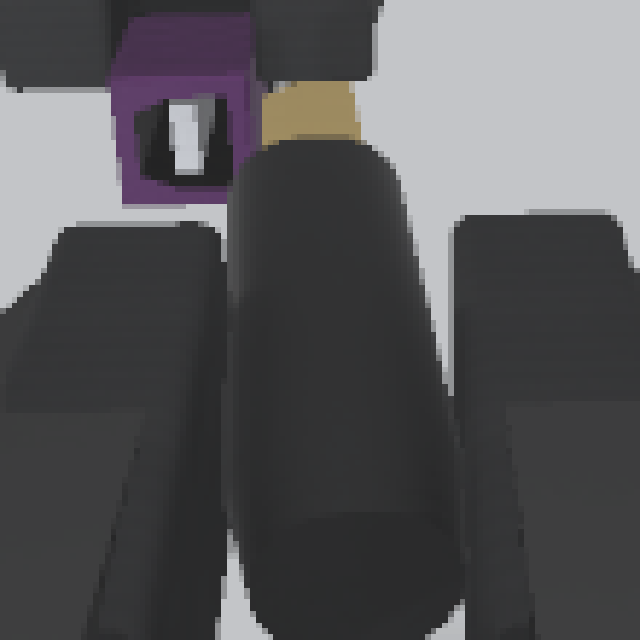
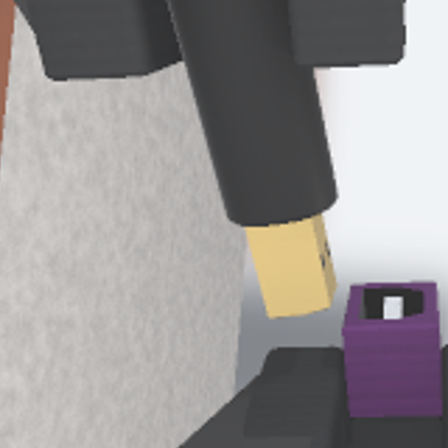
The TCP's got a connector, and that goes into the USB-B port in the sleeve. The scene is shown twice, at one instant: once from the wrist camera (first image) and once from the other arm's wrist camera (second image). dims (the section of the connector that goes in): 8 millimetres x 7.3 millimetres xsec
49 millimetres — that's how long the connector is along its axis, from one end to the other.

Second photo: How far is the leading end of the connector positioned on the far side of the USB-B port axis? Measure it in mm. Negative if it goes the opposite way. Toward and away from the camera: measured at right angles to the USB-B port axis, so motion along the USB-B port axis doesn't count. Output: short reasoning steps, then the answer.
The second photo: leading end at (305, 300), USB-B port at (392, 302)
The first photo: leading end at (306, 125), USB-B port at (183, 144)
Let g be the gap along the axis, d the offset away from the second photo's camera, and s the offset to the right in the second photo
s ≈ -10.7 mm
In the second photo it looks 0.8 mm out along the axis: 0.89 g + 0.46 d + 0.03 s = 0.8
In the first photo it looks -4.0 mm out along the axis: 0.5 g + 0.78 d + 0.38 s = -4.0
Solving: g = 1.8 mm, d = -1.1 mm
=> -1.1

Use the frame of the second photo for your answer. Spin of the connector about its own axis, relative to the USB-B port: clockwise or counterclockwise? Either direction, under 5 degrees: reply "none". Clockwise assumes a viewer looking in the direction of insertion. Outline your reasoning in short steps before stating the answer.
Across its leading end, its midline runs from (276, 303) to (334, 297)
Matched to the USB-B port, that would run from (276, 304) to (334, 297)
So it's rolled about 2° clockwise
=> none

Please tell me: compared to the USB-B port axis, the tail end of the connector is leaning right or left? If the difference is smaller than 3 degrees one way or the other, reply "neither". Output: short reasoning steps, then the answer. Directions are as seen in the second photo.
Leading end at (305, 300)
30 mm back along its center line: (245, 45)
If it were straight, that would be at (274, 42)
The difference has a component of 29.4 px left
At about 9.76 px/mm, that's 29.4 / 9.76 = 3.0 mm
Its tail end leans asin(3.0 / 30) = 6° that way, so its leading end points right
=> left
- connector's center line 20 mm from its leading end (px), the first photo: (321, 260)
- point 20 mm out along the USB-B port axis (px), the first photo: (146, 280)
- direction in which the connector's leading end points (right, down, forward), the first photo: [-0.08, -0.42, 0.91]
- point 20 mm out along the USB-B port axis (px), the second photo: (383, 145)
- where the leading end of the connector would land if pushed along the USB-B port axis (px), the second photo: (306, 313)
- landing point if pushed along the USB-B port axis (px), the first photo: (307, 114)

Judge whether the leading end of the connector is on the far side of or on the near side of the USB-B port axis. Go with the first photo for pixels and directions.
near side

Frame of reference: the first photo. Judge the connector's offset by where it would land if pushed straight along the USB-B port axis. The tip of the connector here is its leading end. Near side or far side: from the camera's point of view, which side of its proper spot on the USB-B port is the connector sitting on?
Near side
